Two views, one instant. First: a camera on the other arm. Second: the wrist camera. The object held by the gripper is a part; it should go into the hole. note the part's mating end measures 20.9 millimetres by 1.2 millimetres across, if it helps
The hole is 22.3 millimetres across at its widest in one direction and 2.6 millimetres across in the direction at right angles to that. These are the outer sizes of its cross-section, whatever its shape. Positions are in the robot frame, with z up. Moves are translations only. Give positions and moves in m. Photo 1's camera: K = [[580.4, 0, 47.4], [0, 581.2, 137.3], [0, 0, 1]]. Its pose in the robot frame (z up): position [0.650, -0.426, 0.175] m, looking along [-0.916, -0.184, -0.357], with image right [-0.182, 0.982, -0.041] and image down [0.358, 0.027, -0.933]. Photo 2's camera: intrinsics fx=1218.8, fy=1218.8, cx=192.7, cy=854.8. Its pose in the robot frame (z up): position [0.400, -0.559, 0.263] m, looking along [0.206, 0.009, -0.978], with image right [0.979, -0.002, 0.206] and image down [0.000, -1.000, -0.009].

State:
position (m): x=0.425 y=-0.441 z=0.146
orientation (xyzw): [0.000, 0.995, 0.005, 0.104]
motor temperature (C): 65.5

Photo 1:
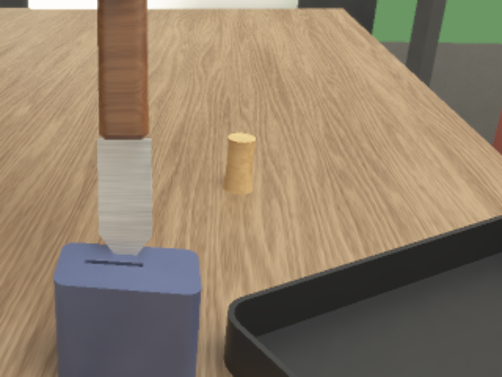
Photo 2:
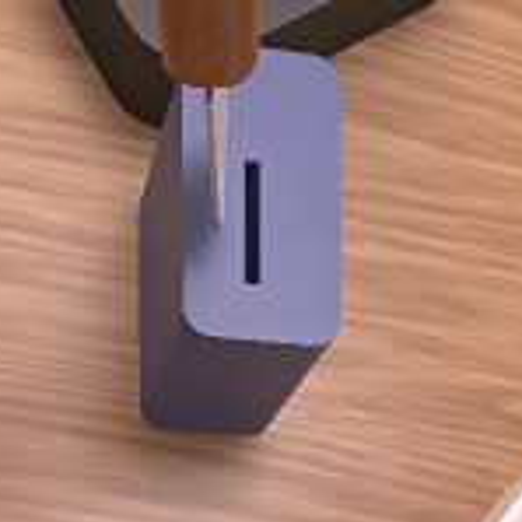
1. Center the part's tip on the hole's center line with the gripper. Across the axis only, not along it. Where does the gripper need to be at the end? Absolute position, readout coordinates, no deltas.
x=0.431 y=-0.445 z=0.146
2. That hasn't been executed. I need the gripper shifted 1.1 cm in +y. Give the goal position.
x=0.425 y=-0.430 z=0.146
